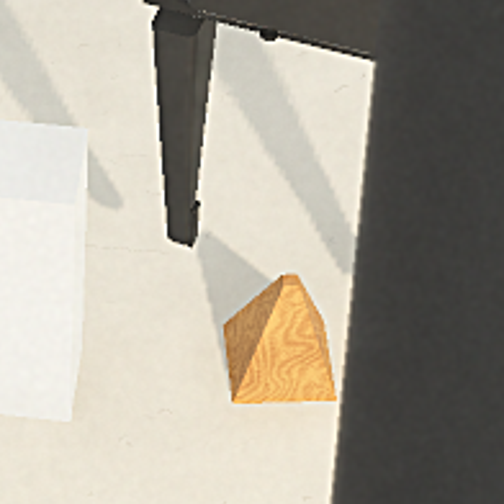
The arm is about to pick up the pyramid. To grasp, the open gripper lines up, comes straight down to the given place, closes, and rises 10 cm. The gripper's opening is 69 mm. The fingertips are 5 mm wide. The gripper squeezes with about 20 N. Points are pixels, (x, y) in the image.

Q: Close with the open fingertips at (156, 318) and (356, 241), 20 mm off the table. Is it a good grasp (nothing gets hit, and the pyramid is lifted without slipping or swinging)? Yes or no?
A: No
